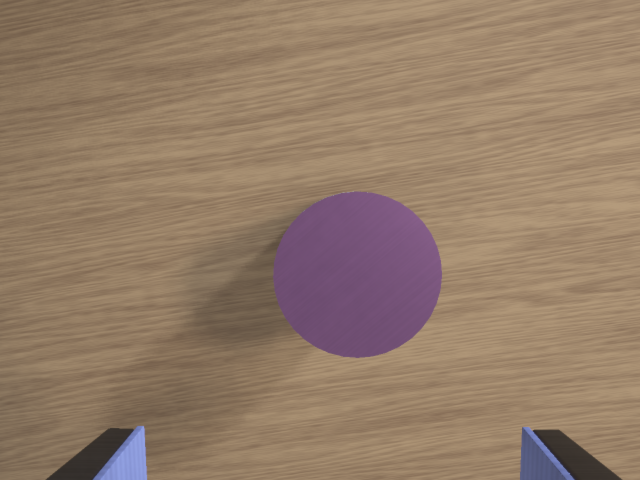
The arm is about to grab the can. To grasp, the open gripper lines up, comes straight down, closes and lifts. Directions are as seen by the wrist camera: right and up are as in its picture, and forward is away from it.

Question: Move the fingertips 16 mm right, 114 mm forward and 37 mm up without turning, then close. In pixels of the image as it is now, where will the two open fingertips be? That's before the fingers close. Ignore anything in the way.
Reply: (263, 276) and (447, 275)

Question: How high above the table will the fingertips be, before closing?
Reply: 73 mm

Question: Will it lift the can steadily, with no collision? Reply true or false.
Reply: true

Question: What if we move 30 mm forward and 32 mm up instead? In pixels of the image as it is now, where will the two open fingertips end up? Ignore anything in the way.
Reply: (183, 313) and (476, 312)

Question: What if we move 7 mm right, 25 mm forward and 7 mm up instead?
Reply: (198, 392) and (504, 393)
